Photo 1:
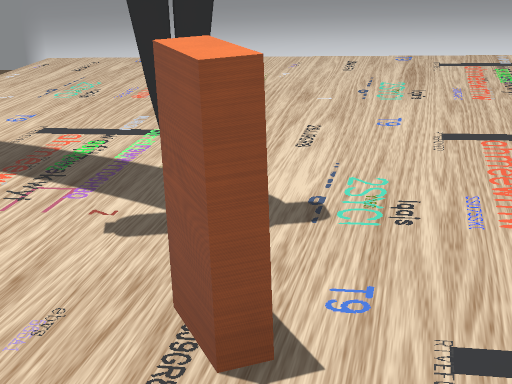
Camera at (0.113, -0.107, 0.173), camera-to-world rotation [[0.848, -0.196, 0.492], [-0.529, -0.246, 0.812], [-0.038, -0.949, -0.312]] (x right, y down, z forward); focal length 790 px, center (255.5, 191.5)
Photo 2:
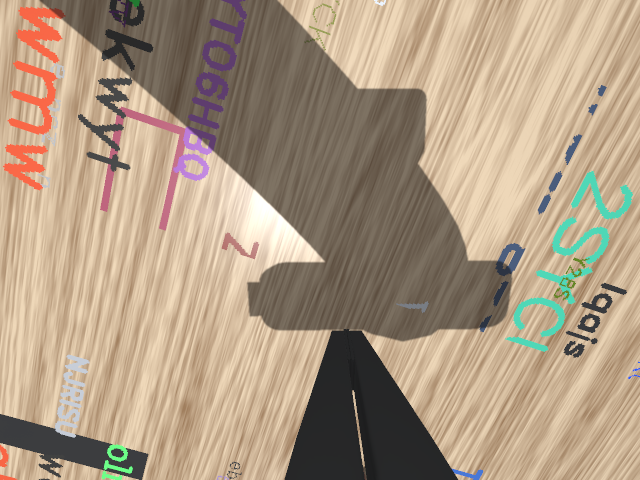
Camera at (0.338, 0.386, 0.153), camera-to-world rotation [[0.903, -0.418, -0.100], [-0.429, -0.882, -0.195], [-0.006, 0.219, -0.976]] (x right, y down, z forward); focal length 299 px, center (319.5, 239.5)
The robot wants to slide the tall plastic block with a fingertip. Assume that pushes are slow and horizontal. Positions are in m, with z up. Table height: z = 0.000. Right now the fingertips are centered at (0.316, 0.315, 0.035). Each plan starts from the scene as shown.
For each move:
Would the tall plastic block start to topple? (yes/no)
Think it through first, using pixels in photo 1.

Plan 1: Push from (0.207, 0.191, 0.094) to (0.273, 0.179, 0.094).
Center of mass: (212, 197)
Path: (68, 148) to (227, 128)
The push is 0.094 m up, and the edge of the base is 0.013 m past the center of mass.
Tipping takes table friction over about 0.1, and most tables have more.
Answer: yes

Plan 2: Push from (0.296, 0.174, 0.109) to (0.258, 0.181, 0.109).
Center of mass: (212, 197)
Path: (278, 88) to (192, 98)
The push is 0.109 m up, and the edge of the base is 0.013 m past the center of mass.
Tipping takes table friction over about 0.1, and most tables have more.
Answer: yes
